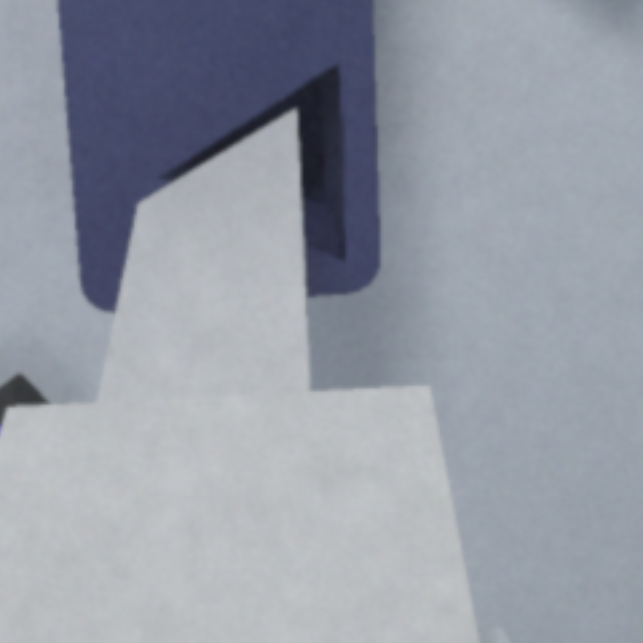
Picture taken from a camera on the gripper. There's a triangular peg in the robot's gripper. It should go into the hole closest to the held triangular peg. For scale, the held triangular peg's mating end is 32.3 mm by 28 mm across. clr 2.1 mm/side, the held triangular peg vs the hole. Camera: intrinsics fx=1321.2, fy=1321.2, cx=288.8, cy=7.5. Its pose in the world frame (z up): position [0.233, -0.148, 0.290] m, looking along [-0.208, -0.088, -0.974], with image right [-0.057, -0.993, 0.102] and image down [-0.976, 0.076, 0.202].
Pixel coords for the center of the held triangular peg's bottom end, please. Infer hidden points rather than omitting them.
(246, 195)
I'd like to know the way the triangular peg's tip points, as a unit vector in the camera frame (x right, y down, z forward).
[-0.01, -0.32, 0.95]
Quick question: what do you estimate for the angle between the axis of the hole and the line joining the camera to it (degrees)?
19 degrees
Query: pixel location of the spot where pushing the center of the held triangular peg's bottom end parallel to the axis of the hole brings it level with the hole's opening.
(239, 159)
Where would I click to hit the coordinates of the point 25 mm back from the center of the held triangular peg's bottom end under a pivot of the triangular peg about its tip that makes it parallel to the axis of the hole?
(258, 250)
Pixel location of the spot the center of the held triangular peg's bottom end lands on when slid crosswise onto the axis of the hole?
(294, 206)
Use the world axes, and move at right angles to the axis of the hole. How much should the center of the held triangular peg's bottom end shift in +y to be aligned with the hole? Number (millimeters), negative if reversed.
-8
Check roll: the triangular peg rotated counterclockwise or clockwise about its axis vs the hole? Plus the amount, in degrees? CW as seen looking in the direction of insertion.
counterclockwise, 1 degree
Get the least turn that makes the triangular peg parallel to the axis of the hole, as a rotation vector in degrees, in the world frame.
[5, 7, 0]
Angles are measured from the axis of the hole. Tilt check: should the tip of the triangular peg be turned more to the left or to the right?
left
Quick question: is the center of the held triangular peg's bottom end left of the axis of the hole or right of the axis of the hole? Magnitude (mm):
left, 7 mm
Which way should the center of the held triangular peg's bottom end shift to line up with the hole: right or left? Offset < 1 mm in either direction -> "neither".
right
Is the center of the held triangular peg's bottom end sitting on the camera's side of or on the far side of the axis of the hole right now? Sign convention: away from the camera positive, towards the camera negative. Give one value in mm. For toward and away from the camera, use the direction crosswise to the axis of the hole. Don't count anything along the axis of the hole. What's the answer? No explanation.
-4
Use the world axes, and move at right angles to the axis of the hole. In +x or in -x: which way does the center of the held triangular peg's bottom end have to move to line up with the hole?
-x
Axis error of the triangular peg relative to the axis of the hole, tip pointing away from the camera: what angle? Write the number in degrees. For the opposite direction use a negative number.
-5
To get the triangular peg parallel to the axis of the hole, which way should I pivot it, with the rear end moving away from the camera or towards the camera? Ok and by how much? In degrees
towards, 5 degrees
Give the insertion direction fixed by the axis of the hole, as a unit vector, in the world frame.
[0.00, 0.00, -1.00]
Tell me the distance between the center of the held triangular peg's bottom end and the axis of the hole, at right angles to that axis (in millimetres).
9 mm
